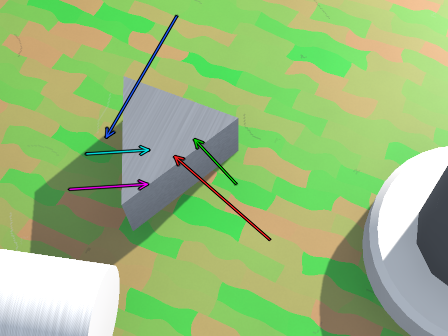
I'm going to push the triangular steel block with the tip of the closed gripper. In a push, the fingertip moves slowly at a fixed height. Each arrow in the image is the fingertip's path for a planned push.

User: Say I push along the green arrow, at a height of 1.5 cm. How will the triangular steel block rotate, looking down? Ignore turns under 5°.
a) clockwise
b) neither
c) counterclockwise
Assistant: c
